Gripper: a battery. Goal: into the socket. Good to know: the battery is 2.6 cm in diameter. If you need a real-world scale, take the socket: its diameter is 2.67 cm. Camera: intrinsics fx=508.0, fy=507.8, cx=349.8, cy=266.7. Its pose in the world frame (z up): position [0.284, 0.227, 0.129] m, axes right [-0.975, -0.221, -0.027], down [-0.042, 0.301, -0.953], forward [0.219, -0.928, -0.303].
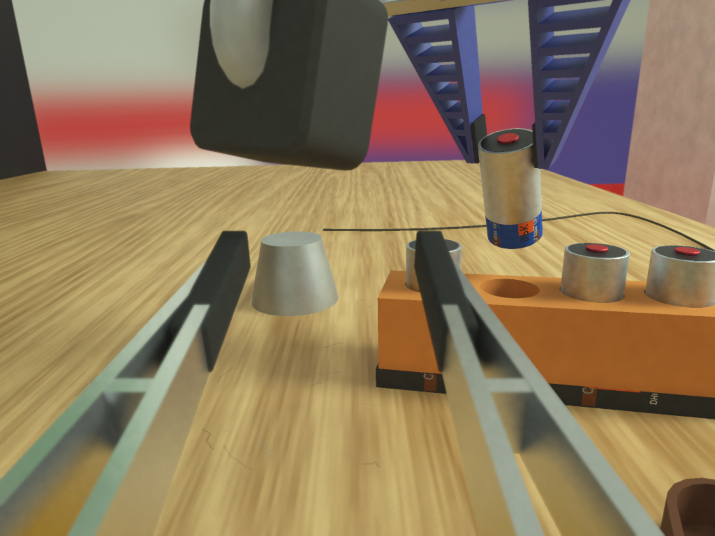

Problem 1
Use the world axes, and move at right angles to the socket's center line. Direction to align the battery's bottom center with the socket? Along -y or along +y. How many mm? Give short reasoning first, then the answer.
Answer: Move right ≈ -0.6 mm, along [-1.00, 0.09, 0.00]
Move to the far side ≈ -22.3 mm, along [-0.09, -1.00, 0.00]
y: -0.6 × 0.09 + -22.3 × -1.0 = 22.2 mm
=> 22.2 mm +y

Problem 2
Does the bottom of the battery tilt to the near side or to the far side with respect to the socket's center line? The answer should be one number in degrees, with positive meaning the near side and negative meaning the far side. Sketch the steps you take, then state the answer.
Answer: If it were straight, the battery would be seen about 76° from end-on
It's seen about 57° from end-on
Its top leans 76 - 57 = 19° to the near side, so its bottom points to the far side
=> -19

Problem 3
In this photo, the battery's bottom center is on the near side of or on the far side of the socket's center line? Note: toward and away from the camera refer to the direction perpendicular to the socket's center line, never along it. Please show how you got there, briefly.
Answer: Bottom at (514, 234), socket at (509, 288)
Gap along the axis ≈ 20.3 mm
Pushed straight in, it lands at (511, 273)
Its miss has a component of 14.6 px to the far side
Scale that way ≈ 0.66 px/mm
Offset = 14.6 / 0.66 = 22.1 mm
=> Far side

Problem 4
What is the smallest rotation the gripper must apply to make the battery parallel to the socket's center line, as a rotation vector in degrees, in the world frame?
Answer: [19, -9, 0]

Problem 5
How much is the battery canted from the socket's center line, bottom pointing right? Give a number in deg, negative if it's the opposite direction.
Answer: +7
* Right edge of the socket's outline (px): (539, 290)
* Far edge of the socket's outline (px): (510, 278)
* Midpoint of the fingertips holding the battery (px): (510, 160)
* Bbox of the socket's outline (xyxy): [480, 278, 539, 298]
